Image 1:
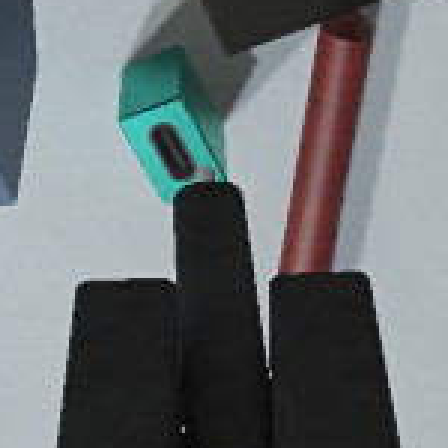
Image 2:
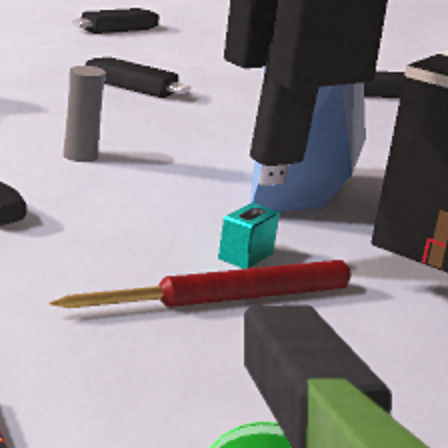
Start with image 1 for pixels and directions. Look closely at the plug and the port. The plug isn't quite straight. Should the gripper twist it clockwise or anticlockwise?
anticlockwise
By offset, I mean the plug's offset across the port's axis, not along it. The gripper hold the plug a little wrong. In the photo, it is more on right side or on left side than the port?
Right side
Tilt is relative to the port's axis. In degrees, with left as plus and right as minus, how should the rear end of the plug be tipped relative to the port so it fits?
+2°
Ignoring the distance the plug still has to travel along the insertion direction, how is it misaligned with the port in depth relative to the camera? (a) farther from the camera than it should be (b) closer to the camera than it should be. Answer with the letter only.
b
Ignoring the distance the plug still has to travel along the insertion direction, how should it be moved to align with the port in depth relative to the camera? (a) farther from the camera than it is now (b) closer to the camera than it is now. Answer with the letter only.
a
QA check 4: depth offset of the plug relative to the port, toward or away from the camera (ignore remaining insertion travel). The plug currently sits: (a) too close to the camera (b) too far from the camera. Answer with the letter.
a
